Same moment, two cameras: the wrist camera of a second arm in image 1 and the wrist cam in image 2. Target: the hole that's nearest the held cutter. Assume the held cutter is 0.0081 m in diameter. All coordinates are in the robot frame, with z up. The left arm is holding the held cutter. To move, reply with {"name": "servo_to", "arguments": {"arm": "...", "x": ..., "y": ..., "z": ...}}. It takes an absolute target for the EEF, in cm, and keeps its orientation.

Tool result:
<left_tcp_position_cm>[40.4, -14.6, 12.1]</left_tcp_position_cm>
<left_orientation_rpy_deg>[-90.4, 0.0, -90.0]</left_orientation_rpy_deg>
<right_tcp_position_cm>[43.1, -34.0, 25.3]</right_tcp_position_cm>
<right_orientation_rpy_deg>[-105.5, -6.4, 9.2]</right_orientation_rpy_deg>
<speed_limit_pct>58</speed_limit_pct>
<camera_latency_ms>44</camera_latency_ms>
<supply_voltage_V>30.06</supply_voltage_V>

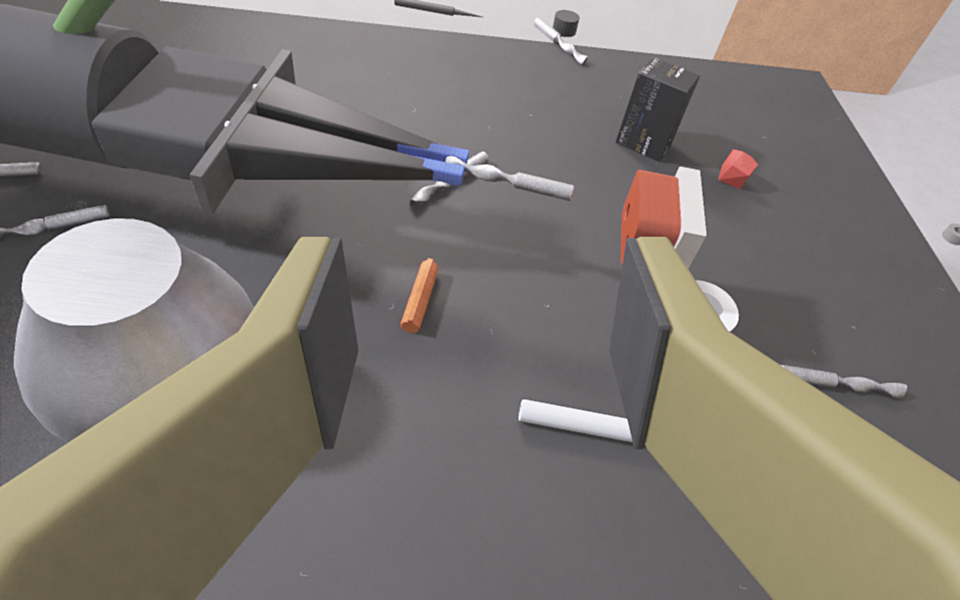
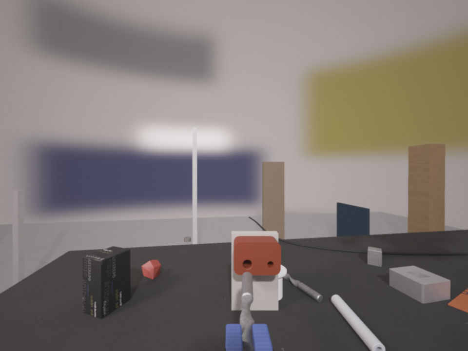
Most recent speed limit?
58%
